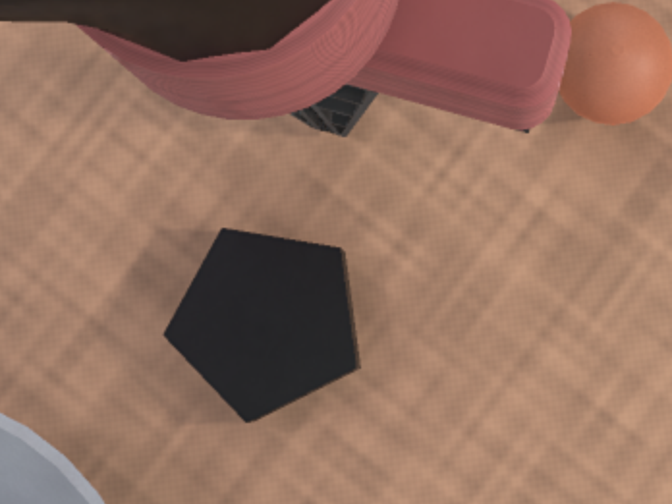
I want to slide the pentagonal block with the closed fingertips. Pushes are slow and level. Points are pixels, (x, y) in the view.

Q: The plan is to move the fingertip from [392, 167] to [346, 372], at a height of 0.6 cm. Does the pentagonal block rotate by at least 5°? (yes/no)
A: yes

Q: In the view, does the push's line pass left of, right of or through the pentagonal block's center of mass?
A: Right of it

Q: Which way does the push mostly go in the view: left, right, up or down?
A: down
